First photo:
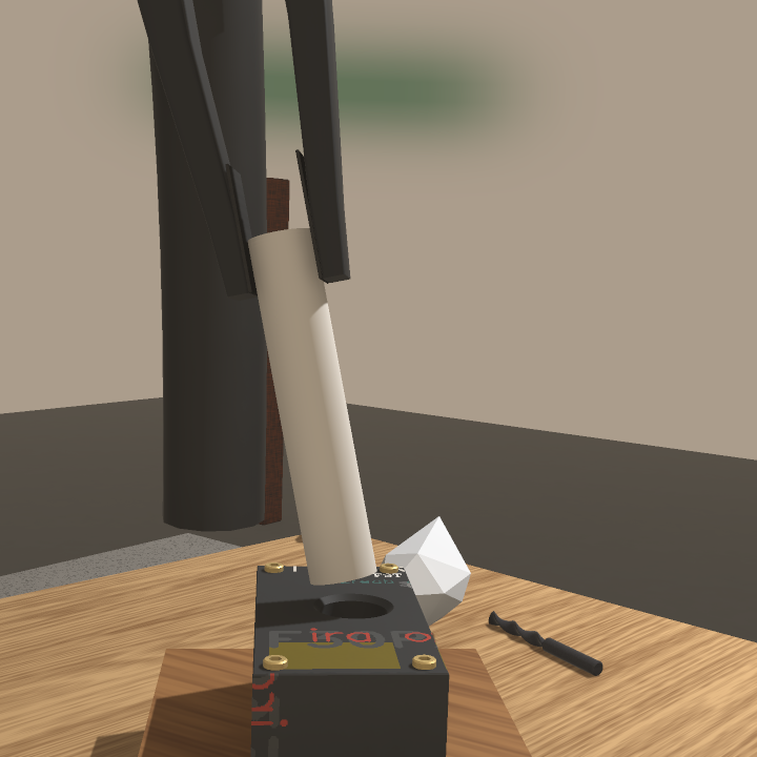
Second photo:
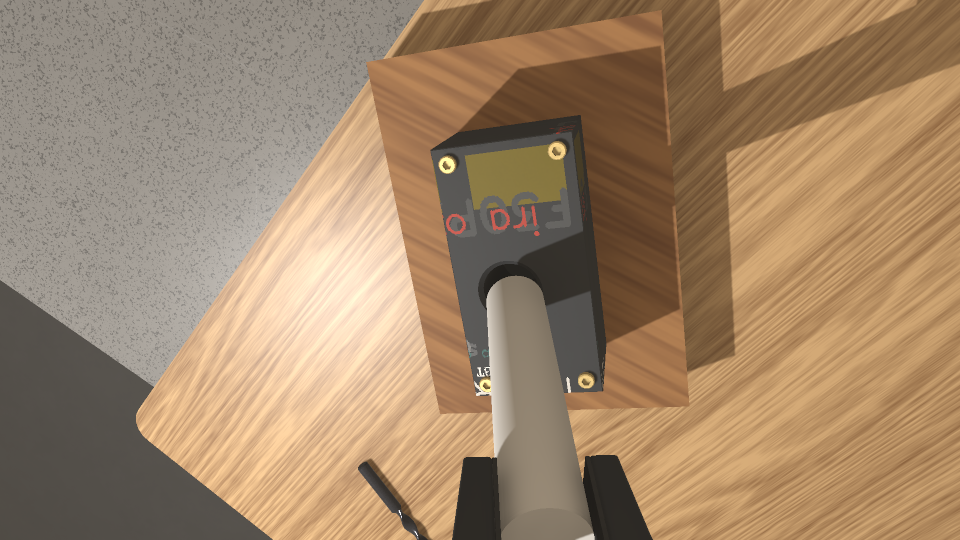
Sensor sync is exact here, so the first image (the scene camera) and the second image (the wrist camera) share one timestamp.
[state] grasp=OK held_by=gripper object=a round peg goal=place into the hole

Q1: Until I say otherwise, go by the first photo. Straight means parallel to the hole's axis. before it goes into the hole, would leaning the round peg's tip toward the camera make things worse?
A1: yes
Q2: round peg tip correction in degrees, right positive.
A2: -12
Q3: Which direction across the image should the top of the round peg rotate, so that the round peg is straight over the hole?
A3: Right
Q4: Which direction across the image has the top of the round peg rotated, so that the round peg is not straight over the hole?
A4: Left
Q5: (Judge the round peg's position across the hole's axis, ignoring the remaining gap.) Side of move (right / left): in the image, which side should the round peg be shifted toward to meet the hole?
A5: Right
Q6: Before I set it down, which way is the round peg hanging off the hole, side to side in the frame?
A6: Left
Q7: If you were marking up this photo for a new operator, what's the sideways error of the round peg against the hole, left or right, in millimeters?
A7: Left, 3.1 mm
